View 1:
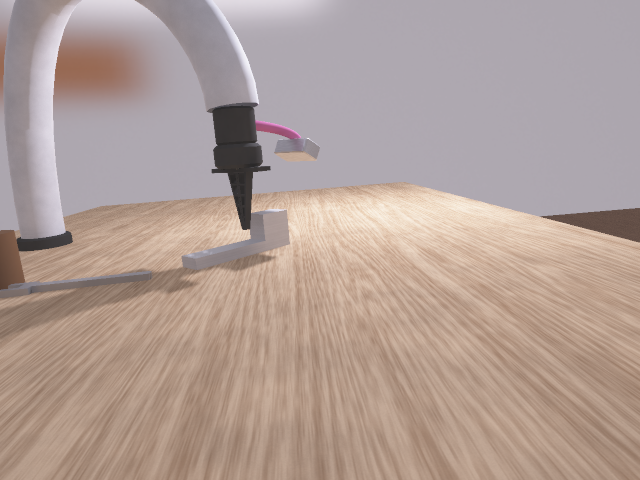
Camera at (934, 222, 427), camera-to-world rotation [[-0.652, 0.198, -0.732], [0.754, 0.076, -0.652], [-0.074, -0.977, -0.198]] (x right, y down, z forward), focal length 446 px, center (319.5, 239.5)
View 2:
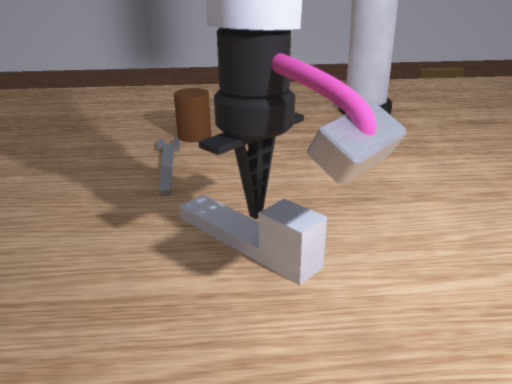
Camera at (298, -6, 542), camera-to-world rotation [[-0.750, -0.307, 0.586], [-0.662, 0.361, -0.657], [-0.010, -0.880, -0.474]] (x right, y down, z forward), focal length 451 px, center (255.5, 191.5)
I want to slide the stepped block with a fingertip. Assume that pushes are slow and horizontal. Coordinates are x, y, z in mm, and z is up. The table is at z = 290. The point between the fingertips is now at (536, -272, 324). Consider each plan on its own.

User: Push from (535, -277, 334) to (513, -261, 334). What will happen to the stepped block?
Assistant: It slides along with almost no turn.

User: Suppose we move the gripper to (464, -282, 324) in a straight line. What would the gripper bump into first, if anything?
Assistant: The stepped block

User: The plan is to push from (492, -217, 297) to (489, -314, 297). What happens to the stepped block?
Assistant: It slides, and turns counterclockwise by about 45° (seen from above).

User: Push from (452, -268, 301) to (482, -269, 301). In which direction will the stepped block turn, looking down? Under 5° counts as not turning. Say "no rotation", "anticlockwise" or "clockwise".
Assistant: no rotation

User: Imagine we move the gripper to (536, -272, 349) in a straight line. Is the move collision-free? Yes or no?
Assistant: Yes

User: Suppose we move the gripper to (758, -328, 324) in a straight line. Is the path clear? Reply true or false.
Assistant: true

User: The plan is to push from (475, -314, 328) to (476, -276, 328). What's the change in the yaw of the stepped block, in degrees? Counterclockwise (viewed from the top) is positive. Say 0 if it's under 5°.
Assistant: -12

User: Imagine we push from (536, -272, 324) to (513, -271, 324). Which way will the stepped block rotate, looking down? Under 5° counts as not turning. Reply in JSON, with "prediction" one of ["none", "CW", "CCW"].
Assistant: {"prediction": "none"}

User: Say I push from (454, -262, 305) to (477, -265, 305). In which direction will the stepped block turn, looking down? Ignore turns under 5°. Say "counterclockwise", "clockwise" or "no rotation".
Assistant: no rotation

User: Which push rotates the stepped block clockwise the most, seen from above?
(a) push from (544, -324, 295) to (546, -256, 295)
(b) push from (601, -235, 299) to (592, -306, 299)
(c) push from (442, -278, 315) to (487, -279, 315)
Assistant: (b)
